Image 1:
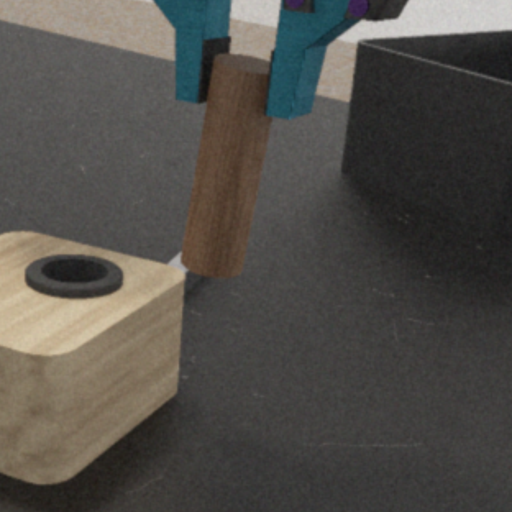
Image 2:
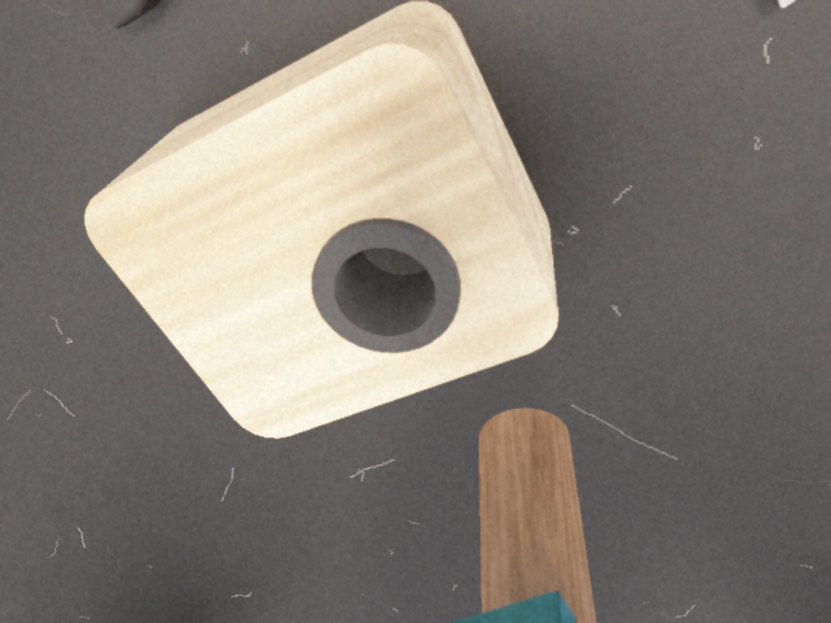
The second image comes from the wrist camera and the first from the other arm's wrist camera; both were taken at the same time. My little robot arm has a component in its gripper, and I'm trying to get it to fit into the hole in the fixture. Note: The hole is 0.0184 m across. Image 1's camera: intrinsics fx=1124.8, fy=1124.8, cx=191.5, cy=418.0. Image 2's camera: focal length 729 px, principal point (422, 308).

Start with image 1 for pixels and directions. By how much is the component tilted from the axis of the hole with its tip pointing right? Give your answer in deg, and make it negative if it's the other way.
-6
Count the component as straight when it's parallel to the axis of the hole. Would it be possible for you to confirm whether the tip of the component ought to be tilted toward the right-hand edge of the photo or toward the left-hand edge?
It ought to be tilted toward the right-hand edge.
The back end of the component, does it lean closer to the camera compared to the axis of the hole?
yes
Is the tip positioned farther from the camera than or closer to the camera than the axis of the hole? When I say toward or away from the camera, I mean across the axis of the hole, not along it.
closer
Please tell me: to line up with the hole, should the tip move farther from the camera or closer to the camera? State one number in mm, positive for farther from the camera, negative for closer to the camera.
7
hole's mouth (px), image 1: (74, 270)
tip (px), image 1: (211, 264)
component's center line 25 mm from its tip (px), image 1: (227, 175)
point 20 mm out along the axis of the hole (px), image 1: (75, 199)
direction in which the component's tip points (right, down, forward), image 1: [-0.16, 0.85, 0.51]
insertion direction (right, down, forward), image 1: [-0.06, 0.88, 0.47]
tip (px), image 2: (523, 439)
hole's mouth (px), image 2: (384, 293)
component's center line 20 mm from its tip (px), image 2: (531, 530)
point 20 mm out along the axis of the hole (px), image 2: (365, 360)
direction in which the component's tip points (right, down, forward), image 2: [0.05, -0.61, 0.79]
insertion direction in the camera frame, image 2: [0.10, -0.54, 0.84]
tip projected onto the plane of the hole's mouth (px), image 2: (523, 416)
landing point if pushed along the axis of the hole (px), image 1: (209, 287)
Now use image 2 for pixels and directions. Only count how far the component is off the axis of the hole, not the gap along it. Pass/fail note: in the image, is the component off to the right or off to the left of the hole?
Off to the right
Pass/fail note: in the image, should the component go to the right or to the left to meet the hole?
To the left
